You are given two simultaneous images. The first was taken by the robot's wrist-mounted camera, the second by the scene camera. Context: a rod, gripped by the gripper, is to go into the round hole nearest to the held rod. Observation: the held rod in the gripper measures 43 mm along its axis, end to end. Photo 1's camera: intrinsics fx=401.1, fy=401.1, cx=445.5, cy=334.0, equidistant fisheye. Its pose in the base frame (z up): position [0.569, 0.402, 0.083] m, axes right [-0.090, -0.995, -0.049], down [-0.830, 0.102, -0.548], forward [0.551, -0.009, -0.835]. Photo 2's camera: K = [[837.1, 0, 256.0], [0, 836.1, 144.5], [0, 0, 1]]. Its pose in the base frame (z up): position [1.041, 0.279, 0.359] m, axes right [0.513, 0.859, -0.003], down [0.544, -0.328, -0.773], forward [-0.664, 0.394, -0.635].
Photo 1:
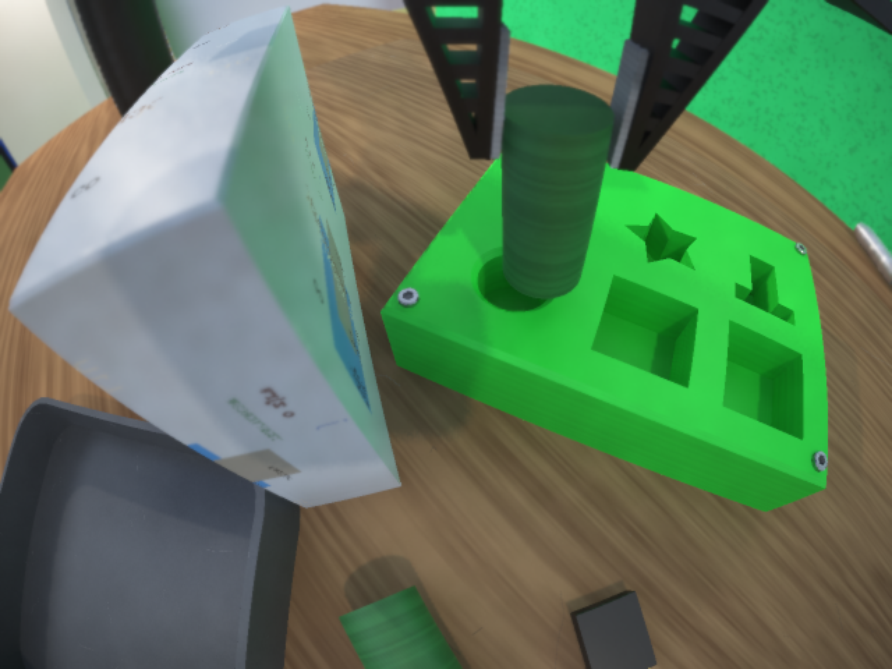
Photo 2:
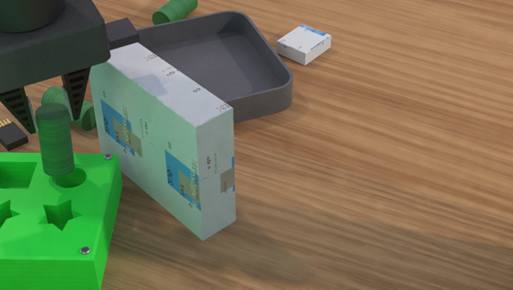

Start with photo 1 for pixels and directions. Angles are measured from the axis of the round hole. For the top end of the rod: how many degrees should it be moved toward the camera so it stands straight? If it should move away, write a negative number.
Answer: -3°
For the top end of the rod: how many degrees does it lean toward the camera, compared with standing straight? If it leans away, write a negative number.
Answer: +3°
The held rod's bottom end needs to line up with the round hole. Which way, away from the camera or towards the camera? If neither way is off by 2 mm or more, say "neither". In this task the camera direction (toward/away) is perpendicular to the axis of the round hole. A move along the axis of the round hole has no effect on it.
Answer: neither
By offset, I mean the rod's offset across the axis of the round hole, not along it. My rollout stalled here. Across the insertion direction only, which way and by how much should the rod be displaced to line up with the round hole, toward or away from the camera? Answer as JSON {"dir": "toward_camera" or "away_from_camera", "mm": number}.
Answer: {"dir": "away_from_camera", "mm": 1.3}
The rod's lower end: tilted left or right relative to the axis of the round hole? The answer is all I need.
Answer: right
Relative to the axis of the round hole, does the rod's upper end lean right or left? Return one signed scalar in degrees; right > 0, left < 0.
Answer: -3
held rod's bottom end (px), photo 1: [542, 266]
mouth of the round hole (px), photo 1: [515, 276]
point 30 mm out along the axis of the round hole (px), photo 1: [526, 181]
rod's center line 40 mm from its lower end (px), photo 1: [556, 119]
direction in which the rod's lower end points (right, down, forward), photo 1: [0.11, 0.51, 0.85]
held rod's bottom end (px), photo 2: [59, 167]
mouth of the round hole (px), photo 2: [70, 175]
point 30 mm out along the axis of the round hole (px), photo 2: [63, 139]
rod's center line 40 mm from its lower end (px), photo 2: [52, 115]
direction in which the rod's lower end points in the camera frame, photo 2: [-0.03, 0.81, 0.59]
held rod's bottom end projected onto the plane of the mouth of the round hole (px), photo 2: [60, 175]
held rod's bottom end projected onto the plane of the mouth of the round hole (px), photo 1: [538, 284]
